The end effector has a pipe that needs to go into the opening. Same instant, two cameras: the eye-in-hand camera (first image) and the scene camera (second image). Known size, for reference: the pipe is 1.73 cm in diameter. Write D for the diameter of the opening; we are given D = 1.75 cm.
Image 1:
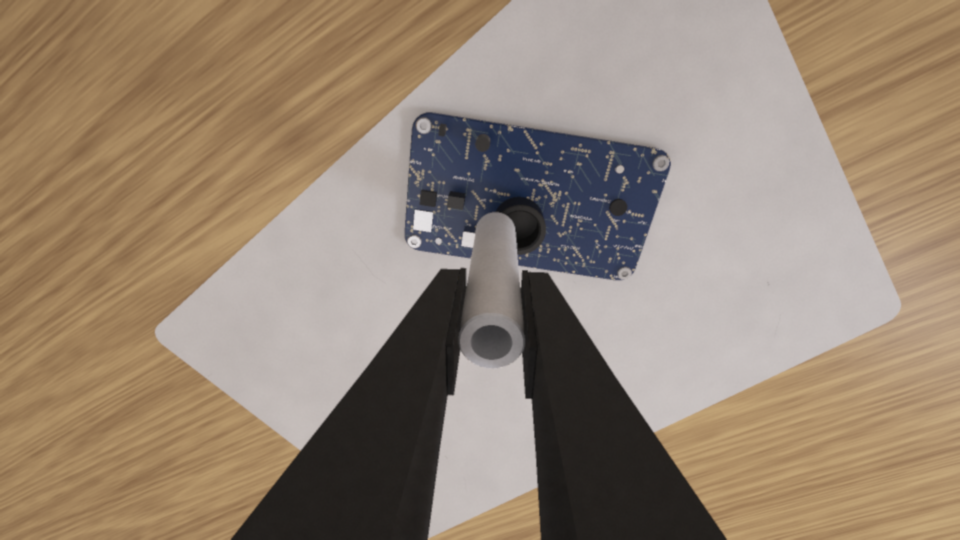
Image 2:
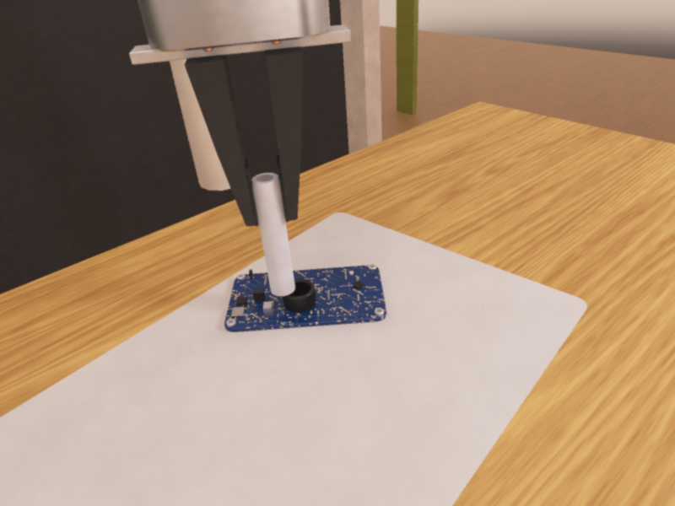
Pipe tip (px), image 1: (495, 231)
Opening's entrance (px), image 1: (519, 231)
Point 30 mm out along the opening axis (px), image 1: (522, 258)
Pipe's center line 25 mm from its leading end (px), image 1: (494, 252)
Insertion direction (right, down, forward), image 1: [0.05, -0.44, 0.90]
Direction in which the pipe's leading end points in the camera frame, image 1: [0.04, -0.42, 0.91]
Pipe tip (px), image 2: (282, 288)
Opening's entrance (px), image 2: (298, 288)
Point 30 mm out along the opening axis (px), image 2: (293, 253)
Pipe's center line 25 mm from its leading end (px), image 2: (278, 259)
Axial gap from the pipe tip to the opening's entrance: 1 mm
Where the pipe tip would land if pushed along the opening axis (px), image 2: (283, 290)
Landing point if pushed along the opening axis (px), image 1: (495, 230)

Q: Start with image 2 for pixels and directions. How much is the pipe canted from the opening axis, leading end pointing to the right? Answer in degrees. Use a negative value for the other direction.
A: 0

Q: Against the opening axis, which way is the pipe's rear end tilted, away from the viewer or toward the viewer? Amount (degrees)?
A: 1 deg away

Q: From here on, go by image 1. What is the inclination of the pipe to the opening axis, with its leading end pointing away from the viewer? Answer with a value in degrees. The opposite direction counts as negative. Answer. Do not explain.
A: 1
